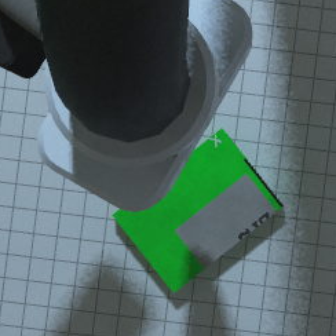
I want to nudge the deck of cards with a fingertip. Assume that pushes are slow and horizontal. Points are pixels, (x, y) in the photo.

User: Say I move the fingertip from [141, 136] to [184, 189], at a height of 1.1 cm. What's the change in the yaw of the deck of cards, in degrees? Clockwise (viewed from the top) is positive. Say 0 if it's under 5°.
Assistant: 0
